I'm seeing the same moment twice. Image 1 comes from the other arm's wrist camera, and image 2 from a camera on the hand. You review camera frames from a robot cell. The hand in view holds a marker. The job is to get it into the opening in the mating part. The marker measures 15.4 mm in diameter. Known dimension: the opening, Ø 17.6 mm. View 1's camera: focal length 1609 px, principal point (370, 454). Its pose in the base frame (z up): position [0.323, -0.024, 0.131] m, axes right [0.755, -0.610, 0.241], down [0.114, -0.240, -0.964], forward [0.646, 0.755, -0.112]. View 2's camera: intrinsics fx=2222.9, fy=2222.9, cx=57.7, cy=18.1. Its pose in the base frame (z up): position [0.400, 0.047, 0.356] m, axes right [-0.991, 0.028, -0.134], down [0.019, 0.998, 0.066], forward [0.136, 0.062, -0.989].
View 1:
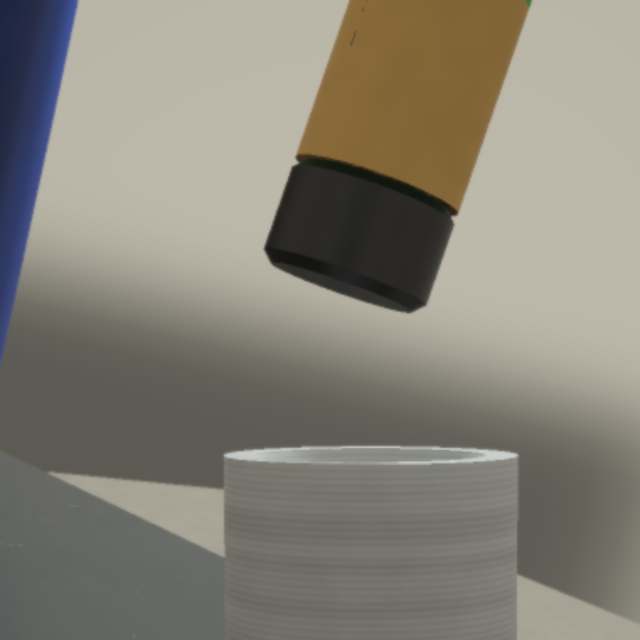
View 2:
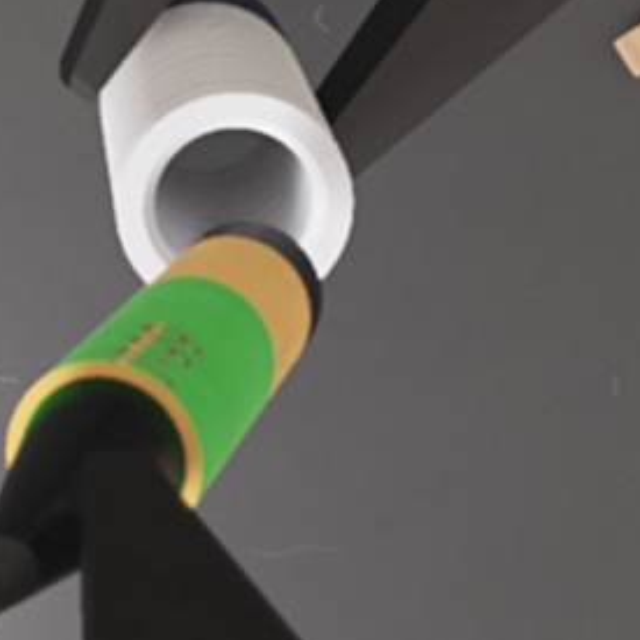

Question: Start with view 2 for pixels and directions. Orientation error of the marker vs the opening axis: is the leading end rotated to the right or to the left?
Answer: Right

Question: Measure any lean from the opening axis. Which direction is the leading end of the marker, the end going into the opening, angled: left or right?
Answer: right

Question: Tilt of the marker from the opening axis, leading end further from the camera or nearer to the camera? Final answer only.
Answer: Further

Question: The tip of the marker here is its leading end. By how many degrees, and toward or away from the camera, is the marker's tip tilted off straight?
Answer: 14 degrees, away from the camera.

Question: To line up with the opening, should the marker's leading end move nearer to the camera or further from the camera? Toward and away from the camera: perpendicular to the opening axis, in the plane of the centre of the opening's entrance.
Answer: Nearer

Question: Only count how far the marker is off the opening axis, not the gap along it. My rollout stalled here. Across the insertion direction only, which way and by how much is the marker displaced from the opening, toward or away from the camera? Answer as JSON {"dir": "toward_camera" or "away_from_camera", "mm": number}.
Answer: {"dir": "away_from_camera", "mm": 4.0}
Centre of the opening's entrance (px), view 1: (370, 454)
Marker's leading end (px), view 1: (341, 287)
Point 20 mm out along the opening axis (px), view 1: (370, 225)
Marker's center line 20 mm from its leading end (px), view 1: (414, 75)
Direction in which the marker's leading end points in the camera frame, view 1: [-0.33, 0.95, 0.01]
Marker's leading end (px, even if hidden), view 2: (250, 292)
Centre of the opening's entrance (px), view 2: (234, 206)
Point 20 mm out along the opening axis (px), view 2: (255, 273)
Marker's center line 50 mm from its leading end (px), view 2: (137, 420)
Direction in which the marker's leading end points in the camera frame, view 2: [0.27, -0.09, 0.96]
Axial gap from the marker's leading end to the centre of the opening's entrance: 14.7 mm
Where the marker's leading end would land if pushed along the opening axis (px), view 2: (235, 242)
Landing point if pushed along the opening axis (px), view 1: (341, 452)

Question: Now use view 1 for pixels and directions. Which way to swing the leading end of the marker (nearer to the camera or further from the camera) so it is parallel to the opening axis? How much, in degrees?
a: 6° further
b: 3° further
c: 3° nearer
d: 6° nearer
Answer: b

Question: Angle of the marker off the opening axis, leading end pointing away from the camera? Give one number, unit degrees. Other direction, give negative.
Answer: -3
